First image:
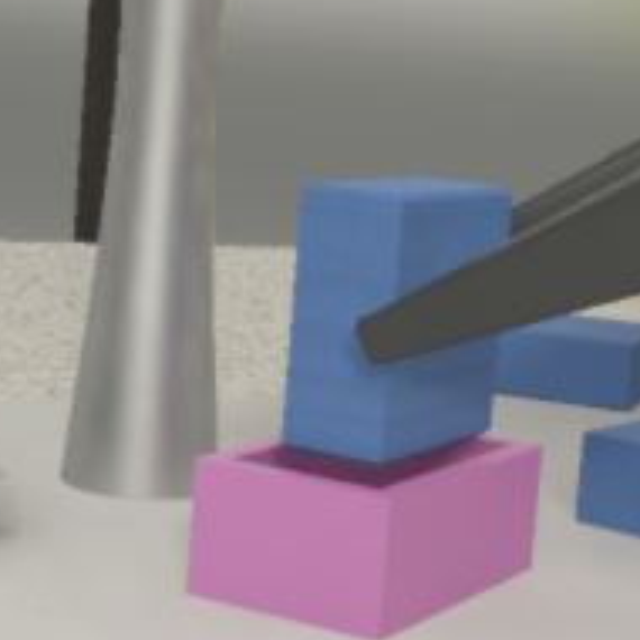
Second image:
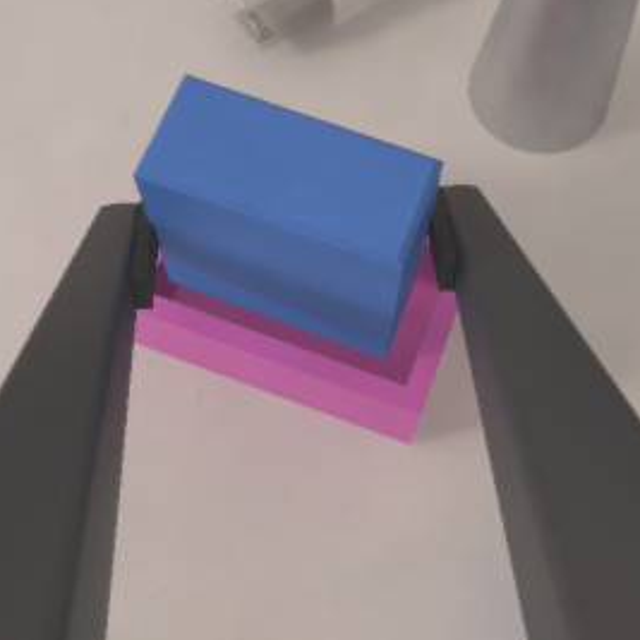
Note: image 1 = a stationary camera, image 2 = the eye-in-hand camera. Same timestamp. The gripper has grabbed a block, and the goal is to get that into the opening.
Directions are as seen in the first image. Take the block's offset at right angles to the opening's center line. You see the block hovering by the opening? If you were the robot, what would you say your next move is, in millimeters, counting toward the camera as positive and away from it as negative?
-1.0 mm
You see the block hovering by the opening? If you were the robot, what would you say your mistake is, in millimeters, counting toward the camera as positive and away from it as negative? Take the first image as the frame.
+1.0 mm
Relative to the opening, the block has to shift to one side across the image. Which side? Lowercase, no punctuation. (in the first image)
left
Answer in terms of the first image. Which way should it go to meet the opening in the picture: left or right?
Left
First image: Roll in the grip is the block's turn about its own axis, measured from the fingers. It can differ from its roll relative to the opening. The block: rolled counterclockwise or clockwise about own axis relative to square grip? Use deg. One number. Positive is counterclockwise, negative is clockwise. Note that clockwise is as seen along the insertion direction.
-25
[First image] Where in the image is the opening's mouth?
(377,451)
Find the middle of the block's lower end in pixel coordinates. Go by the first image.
(389,442)
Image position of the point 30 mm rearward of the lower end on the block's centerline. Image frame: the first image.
(408,219)
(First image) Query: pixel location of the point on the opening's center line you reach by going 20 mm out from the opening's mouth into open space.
(390,304)
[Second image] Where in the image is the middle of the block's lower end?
(295,277)
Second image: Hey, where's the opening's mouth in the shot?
(302,271)
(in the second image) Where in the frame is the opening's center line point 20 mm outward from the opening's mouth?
(299,212)
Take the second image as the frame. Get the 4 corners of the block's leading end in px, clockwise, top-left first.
(214,205), (411,274), (381,353), (179,280)
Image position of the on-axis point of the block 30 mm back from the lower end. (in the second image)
(290,182)
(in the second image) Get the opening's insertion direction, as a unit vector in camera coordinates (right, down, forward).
[-0.03, 0.39, 0.92]
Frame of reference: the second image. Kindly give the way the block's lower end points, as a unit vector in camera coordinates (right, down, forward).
[-0.03, 0.39, 0.92]
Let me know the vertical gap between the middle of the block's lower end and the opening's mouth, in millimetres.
1.6 mm
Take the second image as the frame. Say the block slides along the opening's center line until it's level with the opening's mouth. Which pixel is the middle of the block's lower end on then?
(296,281)
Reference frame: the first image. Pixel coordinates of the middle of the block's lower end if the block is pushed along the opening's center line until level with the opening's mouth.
(388,453)
